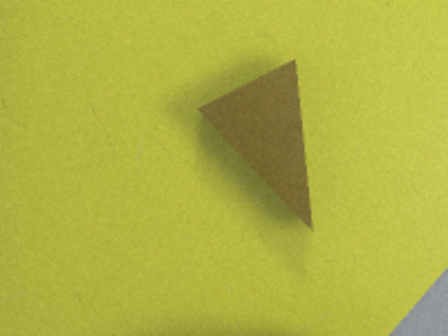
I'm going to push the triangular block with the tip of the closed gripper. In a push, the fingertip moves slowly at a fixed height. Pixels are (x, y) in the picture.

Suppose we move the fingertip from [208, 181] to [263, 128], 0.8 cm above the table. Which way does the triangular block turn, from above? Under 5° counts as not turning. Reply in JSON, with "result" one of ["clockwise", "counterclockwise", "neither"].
{"result": "clockwise"}
